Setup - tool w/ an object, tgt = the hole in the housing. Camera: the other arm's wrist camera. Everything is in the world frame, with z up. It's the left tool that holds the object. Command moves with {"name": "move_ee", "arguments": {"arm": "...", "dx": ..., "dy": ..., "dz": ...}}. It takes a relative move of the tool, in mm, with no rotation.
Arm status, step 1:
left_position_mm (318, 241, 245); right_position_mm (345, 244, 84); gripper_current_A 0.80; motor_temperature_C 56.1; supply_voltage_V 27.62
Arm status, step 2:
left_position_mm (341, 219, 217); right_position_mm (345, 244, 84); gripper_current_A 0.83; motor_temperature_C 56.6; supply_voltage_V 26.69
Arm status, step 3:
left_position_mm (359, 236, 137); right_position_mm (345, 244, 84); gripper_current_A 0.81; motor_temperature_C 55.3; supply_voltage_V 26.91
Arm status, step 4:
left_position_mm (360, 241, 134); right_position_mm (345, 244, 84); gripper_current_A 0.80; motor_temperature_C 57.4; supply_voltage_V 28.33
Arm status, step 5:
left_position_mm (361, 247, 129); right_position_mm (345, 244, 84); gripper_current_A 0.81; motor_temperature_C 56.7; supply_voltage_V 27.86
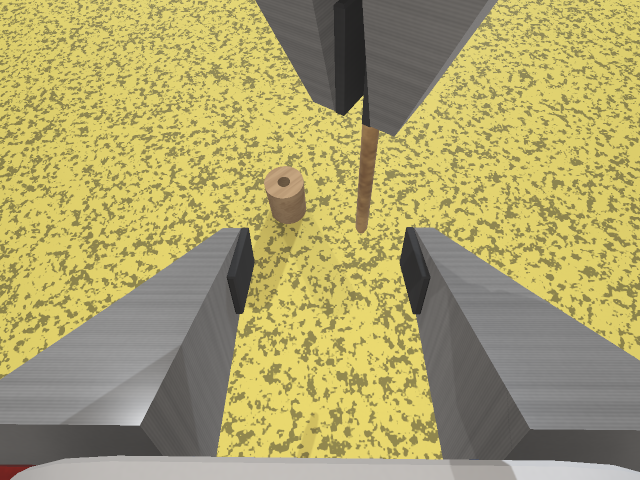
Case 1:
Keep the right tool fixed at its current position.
{"name": "move_ee", "arguments": {"arm": "right", "dx": 0, "dy": 0, "dz": 0}}
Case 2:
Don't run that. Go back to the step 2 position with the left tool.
{"name": "move_ee", "arguments": {"arm": "left", "dx": -20, "dy": -28, "dz": 88}}
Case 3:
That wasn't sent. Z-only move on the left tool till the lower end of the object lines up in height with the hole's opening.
{"name": "move_ee", "arguments": {"arm": "left", "dx": 0, "dy": 0, "dz": -10}}
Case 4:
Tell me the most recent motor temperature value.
56.7 C
